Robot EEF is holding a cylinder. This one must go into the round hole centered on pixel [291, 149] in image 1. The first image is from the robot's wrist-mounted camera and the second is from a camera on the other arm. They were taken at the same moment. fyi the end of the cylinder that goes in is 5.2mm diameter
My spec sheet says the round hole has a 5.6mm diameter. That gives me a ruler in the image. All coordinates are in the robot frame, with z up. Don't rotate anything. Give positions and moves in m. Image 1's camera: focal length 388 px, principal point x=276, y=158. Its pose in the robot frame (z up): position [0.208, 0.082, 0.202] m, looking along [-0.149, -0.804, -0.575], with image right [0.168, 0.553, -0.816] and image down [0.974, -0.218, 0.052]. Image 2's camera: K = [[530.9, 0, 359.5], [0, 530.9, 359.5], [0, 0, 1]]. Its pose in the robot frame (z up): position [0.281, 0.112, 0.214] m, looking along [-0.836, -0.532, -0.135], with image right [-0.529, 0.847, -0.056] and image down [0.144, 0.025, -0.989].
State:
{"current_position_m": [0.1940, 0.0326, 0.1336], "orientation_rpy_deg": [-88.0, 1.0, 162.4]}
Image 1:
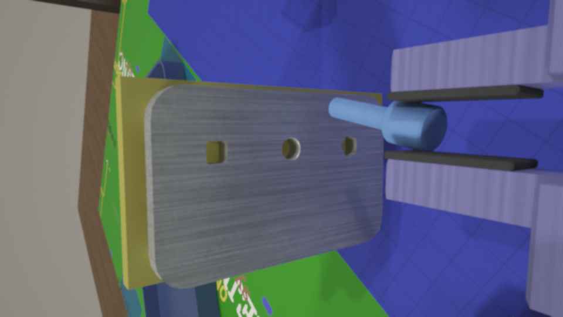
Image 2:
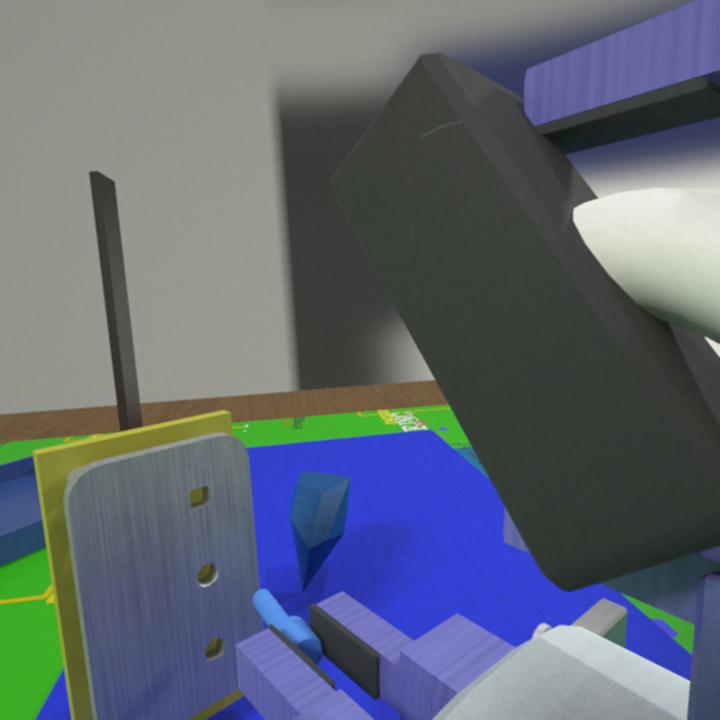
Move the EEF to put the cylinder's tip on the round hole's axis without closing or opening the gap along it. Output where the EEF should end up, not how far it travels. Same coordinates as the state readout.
[0.2044, 0.0296, 0.1416]

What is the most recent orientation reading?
[-88.0, 1.0, 162.4]
